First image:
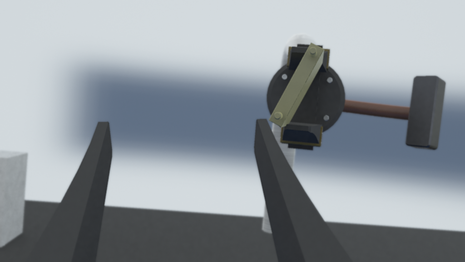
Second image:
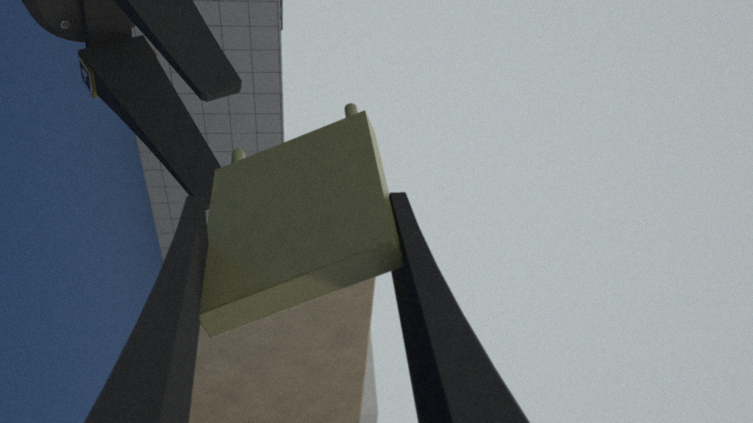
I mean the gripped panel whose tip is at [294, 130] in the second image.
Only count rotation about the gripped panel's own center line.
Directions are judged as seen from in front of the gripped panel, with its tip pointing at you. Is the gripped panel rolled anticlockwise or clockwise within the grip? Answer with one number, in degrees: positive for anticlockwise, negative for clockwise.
-24
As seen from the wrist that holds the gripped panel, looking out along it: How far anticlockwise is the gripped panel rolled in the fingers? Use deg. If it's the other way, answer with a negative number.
+24
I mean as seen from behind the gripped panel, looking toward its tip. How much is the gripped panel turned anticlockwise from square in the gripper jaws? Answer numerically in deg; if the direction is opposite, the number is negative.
+24
